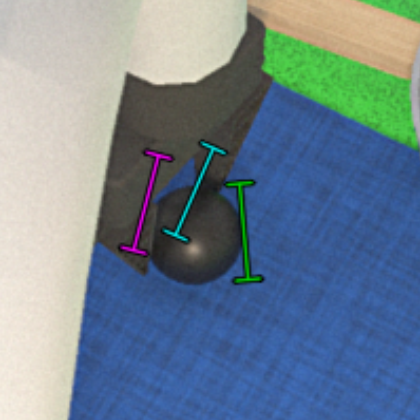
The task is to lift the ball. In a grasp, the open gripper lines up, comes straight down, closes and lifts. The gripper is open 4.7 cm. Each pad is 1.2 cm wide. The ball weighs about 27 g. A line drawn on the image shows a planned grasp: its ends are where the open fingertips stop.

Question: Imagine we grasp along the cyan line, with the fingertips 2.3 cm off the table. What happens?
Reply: A finger hits the ball on the way in.
